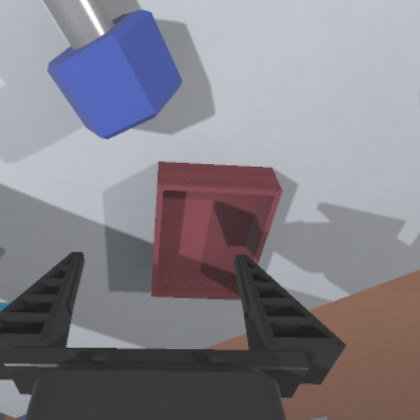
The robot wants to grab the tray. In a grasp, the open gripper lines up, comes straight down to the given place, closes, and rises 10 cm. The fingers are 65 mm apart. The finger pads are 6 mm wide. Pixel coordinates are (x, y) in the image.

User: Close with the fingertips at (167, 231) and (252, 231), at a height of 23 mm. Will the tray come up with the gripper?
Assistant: No
